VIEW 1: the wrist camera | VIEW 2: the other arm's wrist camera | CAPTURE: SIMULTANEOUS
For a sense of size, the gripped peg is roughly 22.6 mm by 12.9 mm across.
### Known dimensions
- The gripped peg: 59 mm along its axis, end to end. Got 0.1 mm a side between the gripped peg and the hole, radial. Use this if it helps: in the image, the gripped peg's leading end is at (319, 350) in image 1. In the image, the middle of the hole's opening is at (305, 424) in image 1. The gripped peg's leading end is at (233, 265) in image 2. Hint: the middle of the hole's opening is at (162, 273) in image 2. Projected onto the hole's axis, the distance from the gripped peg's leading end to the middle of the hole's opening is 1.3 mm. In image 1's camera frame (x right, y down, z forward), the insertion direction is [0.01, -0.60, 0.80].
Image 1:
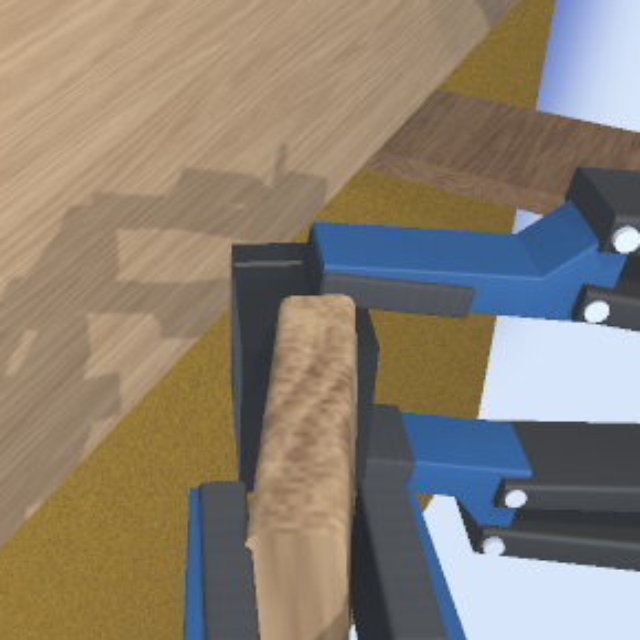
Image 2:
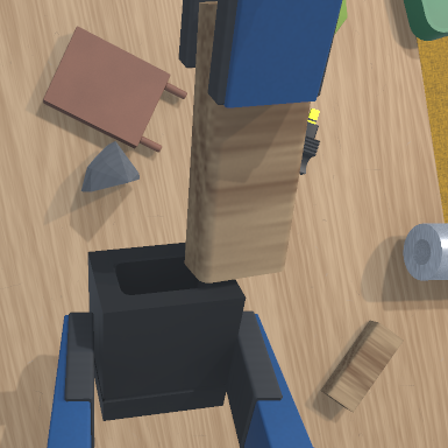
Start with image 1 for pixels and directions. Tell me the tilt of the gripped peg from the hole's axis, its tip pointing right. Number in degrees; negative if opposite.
9
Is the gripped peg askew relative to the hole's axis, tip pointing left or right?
right
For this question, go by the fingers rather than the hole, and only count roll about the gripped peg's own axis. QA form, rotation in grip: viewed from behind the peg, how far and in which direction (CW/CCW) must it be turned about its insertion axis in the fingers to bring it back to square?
6° CW
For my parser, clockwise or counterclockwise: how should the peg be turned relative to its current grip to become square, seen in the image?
clockwise
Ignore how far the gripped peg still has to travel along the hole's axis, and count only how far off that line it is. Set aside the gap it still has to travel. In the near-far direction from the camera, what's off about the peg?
It's too near the camera.
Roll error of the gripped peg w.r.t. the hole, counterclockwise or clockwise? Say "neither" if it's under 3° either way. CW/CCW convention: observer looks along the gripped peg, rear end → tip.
counterclockwise
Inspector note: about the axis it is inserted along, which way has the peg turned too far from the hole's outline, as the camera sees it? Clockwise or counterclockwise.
counterclockwise
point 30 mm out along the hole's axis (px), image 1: (324, 536)
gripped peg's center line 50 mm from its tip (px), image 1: (302, 548)
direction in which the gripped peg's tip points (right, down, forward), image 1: [0.17, -0.59, 0.79]
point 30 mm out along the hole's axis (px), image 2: (171, 163)
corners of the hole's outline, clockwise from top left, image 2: (112, 262), (198, 253), (214, 285), (122, 294)
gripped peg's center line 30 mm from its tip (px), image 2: (246, 146)
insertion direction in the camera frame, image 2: [0.02, 0.78, 0.62]
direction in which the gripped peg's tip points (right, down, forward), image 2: [0.04, 0.87, 0.49]
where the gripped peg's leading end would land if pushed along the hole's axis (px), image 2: (232, 269)
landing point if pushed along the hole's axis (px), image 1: (318, 345)
